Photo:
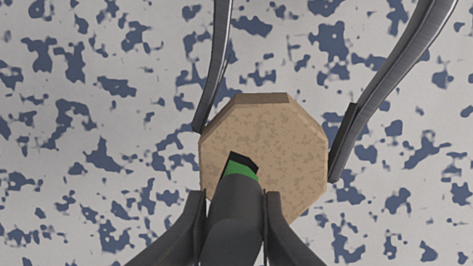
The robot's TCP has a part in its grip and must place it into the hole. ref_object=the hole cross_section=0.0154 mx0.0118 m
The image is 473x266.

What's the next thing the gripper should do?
It's lined up and straight, so slide it straight in.
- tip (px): (237, 184)
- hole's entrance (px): (238, 175)
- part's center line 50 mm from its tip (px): (230, 249)
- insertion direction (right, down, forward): [0.05, -0.34, 0.94]
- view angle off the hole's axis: 19°
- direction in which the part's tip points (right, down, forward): [0.05, -0.34, 0.94]
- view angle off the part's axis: 20°
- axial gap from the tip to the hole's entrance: 10.2 mm
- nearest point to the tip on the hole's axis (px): (237, 184)
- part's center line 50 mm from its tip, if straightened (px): (231, 250)
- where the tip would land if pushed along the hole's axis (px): (238, 175)
